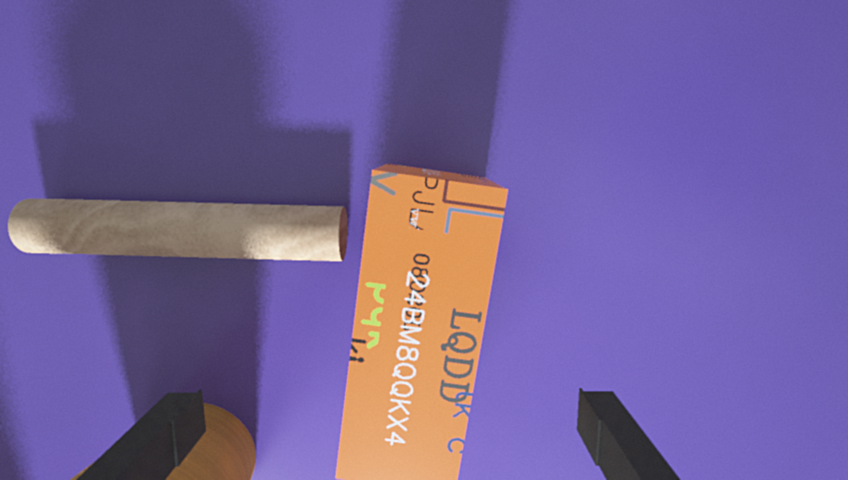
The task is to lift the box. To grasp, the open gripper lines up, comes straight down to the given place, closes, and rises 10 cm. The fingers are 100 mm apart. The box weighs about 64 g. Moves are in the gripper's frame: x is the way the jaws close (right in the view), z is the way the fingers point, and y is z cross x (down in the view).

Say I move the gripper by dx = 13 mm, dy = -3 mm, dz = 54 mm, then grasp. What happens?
It's held firmly, and lifts cleanly.

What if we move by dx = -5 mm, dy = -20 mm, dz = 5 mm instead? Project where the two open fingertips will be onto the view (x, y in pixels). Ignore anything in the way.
(185, 333) and (555, 331)

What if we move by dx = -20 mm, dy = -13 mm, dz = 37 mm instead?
(190, 317) and (485, 316)

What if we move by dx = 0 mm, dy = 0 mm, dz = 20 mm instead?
(233, 375) and (557, 374)

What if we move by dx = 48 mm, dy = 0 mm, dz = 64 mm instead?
(397, 323) and (649, 322)

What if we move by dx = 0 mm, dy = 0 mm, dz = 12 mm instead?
(223, 388) and (564, 386)

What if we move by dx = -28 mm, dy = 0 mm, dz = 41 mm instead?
(177, 347) and (460, 346)

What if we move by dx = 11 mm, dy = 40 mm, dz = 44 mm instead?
(298, 444) and (566, 444)

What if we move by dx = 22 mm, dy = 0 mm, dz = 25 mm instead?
(308, 367) and (621, 366)
